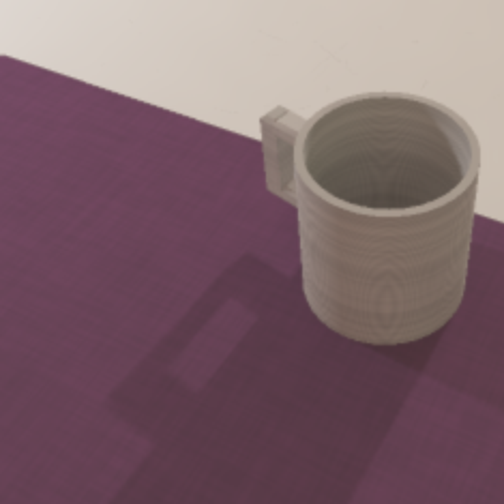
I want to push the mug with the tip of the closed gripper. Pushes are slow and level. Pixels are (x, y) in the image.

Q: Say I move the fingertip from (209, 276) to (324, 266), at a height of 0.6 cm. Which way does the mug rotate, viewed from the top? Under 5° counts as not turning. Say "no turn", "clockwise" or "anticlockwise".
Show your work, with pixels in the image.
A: In the image, it goes mostly right.
The center of mass is at (373, 220). Projected to the push's height, it's at (372, 261).
The push's line passes through the center of mass.
Pushing right, through the center of mass, slides it with almost no turn.
Answer: no turn
